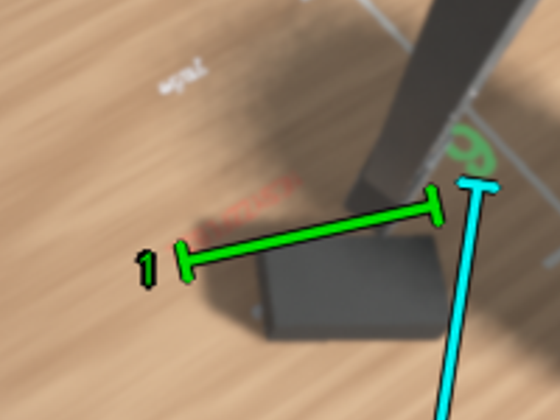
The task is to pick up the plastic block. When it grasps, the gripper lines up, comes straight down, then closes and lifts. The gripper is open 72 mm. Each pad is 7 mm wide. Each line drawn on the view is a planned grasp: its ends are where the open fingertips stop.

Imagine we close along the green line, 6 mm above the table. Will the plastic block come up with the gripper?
No
